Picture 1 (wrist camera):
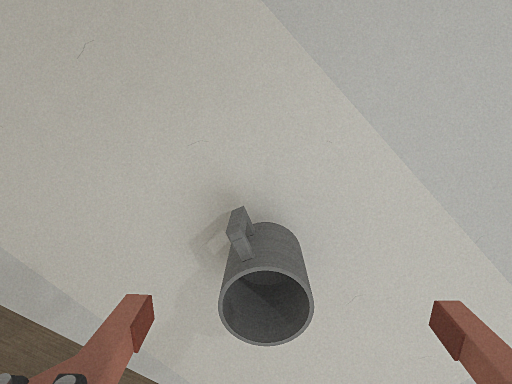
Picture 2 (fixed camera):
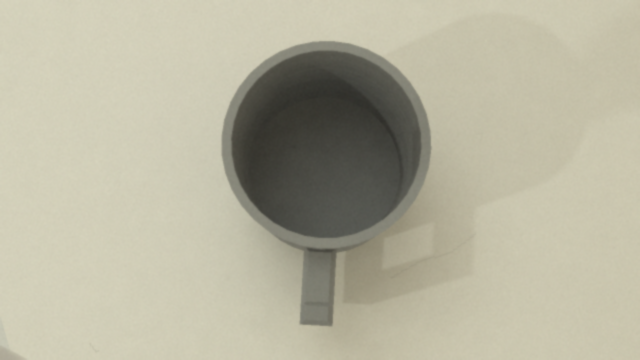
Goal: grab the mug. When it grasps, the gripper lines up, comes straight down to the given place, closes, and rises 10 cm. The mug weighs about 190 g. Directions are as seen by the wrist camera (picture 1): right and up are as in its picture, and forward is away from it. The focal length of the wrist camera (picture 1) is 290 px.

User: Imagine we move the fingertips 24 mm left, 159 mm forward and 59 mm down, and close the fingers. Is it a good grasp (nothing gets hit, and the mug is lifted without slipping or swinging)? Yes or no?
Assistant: No

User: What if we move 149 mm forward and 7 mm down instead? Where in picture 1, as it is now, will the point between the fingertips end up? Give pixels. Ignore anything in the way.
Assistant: [269, 247]
